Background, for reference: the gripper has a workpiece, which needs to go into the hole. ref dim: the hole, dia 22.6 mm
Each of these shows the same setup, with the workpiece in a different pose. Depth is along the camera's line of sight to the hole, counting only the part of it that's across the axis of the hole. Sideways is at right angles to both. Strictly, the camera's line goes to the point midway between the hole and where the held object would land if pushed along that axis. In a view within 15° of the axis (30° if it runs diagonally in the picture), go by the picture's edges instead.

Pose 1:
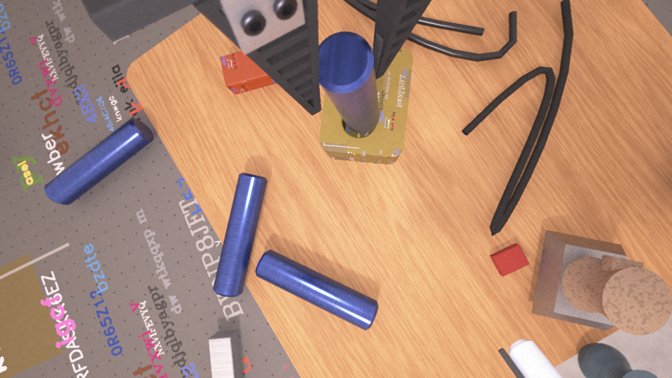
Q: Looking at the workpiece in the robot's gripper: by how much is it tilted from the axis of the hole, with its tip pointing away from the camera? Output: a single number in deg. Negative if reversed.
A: 3
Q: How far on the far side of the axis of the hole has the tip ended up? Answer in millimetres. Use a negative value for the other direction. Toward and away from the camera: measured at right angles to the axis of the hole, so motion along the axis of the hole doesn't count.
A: 0.5
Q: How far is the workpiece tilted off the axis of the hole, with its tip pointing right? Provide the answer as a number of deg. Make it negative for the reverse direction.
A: 4
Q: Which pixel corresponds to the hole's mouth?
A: (359, 120)
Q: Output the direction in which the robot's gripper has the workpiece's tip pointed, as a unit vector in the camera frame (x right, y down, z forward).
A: [0.16, -0.01, 0.99]

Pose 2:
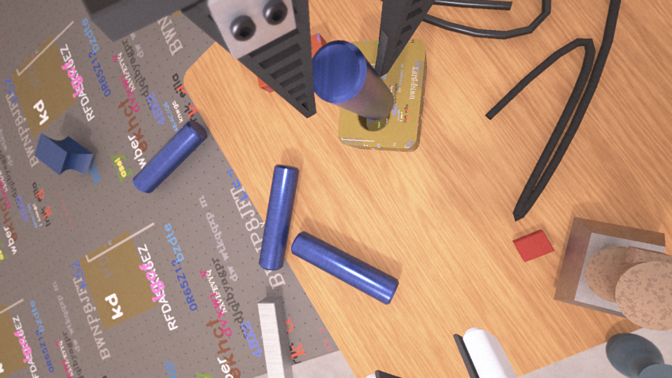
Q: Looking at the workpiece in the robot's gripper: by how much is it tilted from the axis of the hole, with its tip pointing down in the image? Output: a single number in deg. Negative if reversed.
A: -5
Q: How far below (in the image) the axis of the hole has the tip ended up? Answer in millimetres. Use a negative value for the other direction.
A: -3.7
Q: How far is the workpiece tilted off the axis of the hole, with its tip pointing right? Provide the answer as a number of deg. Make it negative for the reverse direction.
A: -1
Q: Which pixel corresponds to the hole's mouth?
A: (373, 114)
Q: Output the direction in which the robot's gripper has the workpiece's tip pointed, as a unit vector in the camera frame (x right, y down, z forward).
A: [0.29, -0.14, 0.95]

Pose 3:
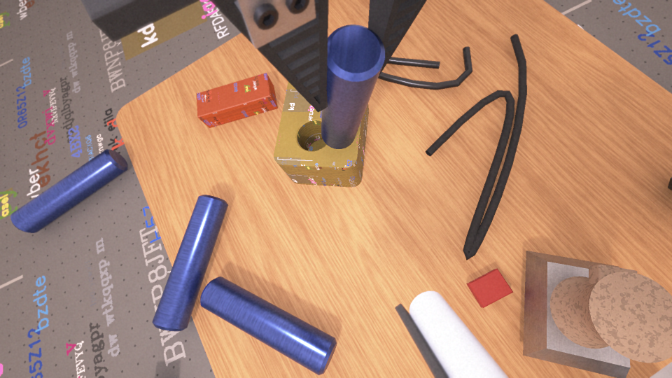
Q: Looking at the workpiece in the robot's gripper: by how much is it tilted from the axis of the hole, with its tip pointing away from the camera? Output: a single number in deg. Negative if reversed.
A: 14
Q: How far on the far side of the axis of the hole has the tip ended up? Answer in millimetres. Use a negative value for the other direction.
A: -7.8
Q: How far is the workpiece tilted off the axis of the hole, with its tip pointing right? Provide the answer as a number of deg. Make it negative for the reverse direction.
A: -8
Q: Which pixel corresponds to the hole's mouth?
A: (313, 134)
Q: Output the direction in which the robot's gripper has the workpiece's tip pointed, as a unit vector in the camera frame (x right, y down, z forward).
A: [-0.06, 0.15, 0.99]

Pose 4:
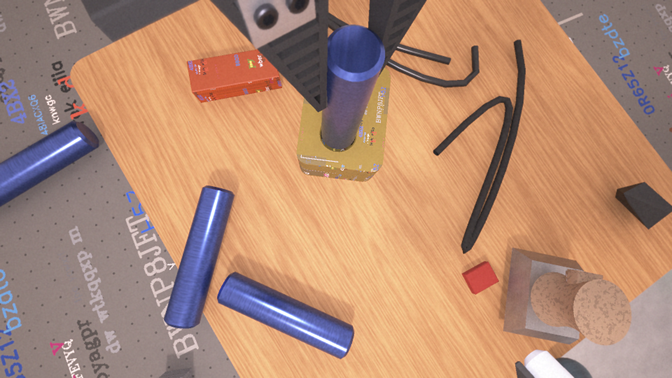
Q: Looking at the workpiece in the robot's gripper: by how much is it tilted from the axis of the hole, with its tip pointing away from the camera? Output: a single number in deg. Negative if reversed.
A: 0
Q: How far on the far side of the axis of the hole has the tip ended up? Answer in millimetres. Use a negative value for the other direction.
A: 0.0
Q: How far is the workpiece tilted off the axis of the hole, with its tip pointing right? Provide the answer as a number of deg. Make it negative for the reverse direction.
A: 0
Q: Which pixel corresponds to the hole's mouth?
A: (338, 133)
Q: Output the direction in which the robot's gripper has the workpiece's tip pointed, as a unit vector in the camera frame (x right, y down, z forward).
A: [-0.06, 0.15, 0.99]

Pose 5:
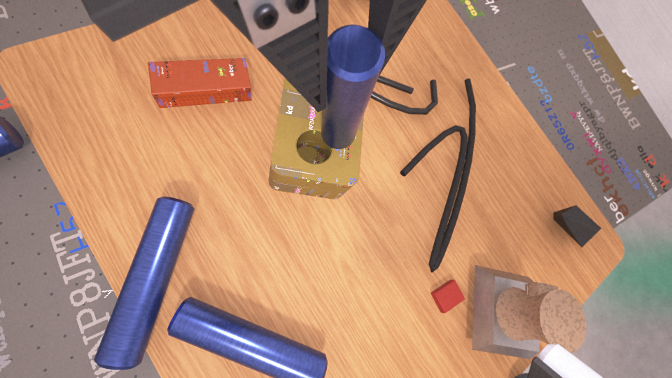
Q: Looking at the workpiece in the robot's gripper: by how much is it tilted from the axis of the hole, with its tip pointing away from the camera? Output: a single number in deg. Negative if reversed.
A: 11
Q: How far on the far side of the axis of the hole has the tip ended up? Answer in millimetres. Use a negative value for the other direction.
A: 14.7
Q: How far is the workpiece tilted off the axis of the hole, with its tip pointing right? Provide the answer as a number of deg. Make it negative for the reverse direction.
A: 7
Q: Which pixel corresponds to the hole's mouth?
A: (314, 146)
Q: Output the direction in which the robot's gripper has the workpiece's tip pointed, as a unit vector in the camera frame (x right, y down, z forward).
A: [-0.06, 0.15, 0.99]

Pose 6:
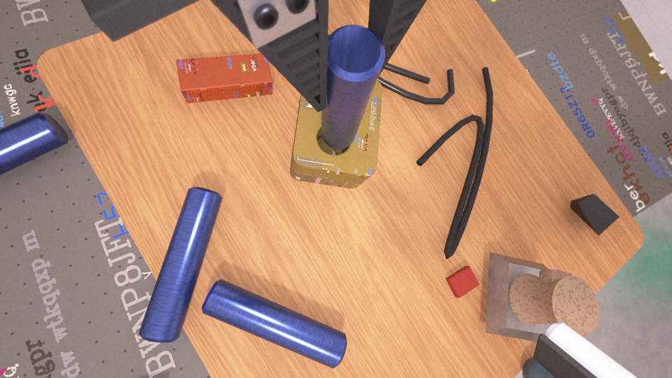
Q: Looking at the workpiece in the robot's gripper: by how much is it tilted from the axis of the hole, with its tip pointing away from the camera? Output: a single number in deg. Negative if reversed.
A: 8
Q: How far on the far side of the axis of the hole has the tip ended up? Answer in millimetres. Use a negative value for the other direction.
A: 1.7
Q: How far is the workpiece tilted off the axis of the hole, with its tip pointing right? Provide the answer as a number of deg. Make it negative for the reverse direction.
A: 5
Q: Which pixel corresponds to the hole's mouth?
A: (334, 138)
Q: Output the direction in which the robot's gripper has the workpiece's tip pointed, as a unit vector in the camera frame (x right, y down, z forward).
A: [-0.06, 0.15, 0.99]

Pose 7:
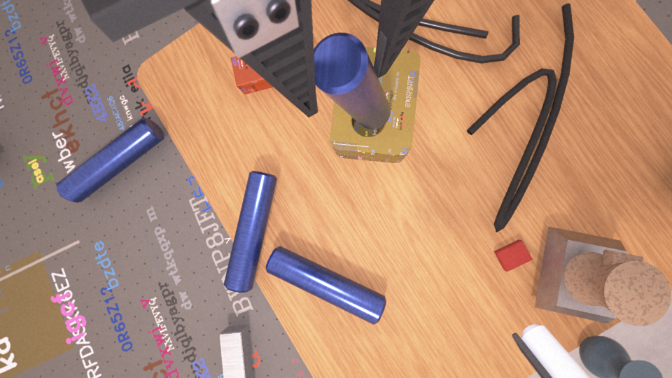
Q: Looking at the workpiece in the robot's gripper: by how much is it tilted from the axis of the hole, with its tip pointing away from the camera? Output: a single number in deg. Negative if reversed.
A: 6
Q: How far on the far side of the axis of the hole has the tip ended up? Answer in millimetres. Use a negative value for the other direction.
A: 1.3
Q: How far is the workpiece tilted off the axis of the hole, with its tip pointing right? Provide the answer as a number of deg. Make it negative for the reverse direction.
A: 9
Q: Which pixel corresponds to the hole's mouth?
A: (368, 119)
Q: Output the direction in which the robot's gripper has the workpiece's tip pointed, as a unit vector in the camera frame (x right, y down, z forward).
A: [0.26, -0.04, 0.96]

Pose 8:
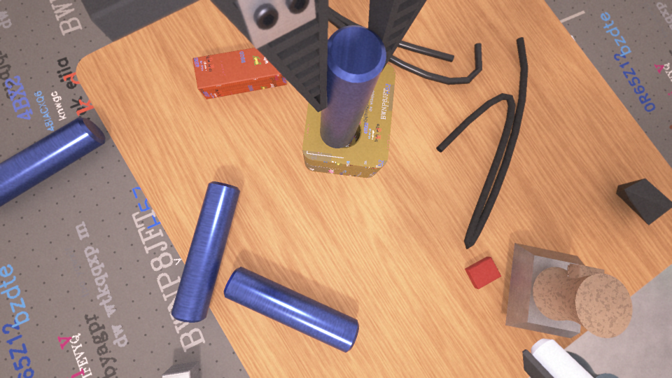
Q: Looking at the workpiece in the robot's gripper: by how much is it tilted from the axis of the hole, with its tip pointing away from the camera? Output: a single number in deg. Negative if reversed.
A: 0
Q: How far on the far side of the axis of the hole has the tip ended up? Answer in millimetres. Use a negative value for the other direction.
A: -3.3
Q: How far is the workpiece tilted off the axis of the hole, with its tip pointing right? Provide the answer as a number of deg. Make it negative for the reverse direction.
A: -1
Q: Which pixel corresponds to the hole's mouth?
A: (343, 129)
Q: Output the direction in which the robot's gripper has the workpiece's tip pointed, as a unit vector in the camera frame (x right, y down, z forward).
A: [-0.07, 0.14, 0.99]
